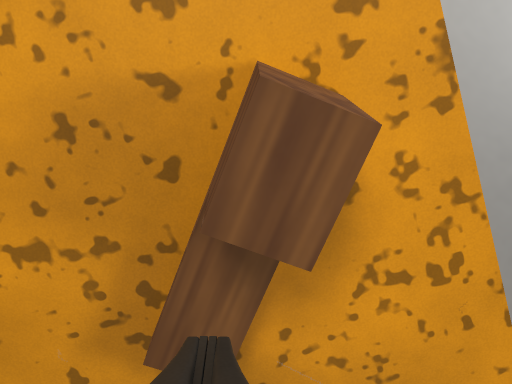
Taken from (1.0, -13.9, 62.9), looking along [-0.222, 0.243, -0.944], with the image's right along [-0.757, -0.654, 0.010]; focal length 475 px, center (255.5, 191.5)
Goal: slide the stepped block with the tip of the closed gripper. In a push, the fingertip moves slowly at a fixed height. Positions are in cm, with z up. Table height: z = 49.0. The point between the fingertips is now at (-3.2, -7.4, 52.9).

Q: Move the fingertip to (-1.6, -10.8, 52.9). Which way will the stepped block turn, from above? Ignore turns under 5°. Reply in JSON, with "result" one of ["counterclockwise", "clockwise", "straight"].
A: {"result": "straight"}

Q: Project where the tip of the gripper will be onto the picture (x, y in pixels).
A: (248, 217)

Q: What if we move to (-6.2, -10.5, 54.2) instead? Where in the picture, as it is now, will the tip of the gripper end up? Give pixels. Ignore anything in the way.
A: (396, 371)

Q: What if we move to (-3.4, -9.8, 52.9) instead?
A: (277, 292)

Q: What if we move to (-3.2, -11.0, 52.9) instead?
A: (307, 252)

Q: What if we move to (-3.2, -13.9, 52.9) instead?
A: (395, 162)
